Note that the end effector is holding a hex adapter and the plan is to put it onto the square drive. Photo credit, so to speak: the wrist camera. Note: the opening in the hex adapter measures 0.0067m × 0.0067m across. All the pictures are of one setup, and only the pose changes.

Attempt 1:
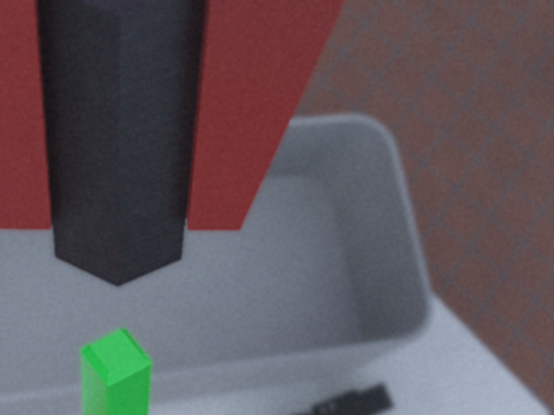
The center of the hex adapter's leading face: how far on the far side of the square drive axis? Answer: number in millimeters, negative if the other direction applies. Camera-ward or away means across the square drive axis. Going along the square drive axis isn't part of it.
1.5
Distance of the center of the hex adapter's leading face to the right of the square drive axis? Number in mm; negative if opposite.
0.2
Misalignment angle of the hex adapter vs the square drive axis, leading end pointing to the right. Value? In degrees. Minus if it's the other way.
0

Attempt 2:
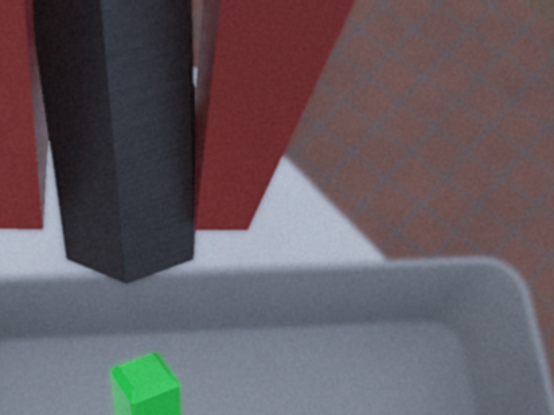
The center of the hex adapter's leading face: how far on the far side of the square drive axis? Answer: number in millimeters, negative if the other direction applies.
0.0
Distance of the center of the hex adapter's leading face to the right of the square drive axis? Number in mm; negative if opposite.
-0.1
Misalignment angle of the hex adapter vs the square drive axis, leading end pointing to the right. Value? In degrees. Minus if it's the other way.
0

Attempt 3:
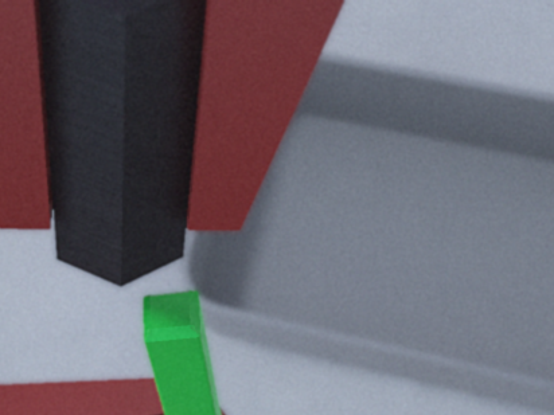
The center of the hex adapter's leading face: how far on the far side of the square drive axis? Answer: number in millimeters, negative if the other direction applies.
2.8
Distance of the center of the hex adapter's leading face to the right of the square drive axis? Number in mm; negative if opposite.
-3.2
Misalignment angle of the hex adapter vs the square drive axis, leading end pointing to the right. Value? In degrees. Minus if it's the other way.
-11

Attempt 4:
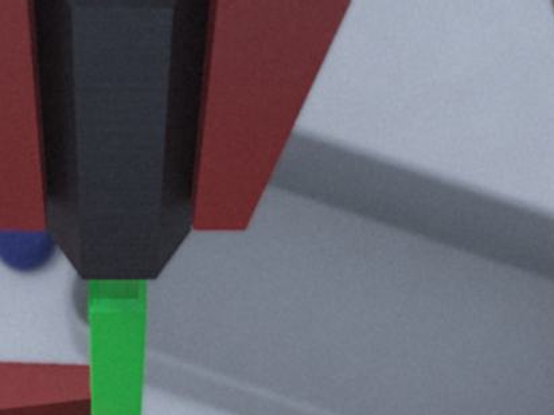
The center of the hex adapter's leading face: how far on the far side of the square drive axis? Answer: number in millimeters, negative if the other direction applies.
0.0
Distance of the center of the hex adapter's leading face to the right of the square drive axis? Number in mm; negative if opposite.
0.0
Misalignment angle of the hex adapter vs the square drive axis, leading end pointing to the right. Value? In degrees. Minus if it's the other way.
0

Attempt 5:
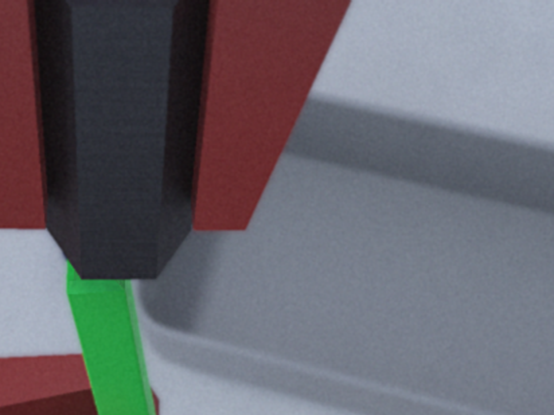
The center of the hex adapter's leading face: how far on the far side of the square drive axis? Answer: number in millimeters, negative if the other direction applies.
-0.8
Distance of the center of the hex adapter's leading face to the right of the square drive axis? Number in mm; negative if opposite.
3.2
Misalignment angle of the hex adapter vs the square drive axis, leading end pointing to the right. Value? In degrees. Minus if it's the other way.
-7
